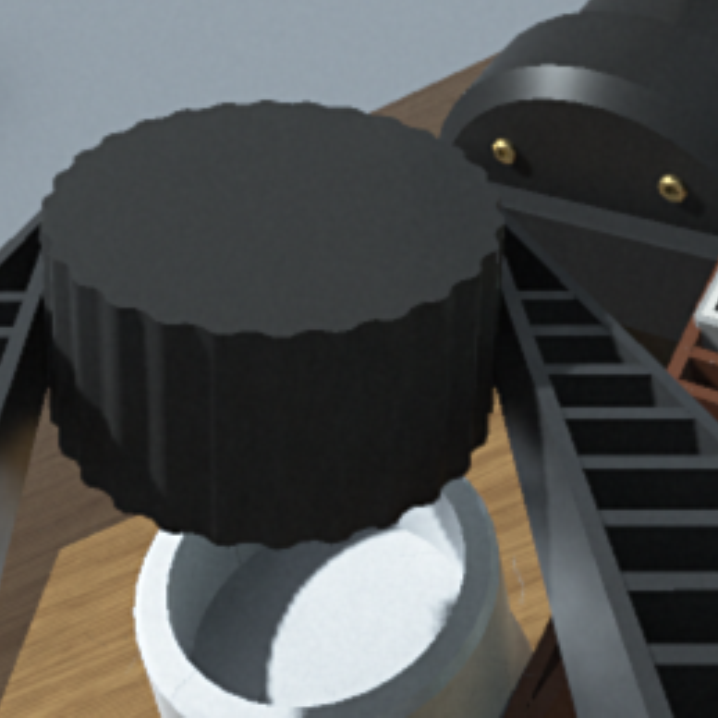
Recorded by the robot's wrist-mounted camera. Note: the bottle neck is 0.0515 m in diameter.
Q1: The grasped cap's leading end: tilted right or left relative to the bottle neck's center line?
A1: Left
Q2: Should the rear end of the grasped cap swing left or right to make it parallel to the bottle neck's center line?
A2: Left
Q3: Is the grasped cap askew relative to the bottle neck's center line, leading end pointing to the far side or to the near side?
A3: Near side
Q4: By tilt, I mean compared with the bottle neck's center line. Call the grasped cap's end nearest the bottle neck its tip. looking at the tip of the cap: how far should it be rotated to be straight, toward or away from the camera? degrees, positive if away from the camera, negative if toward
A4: +2°
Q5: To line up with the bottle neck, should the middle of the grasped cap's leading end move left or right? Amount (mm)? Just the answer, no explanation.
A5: Left, 0.4 mm
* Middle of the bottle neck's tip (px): [313, 562]
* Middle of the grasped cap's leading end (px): [272, 380]
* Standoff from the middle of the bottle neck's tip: 31.7 mm
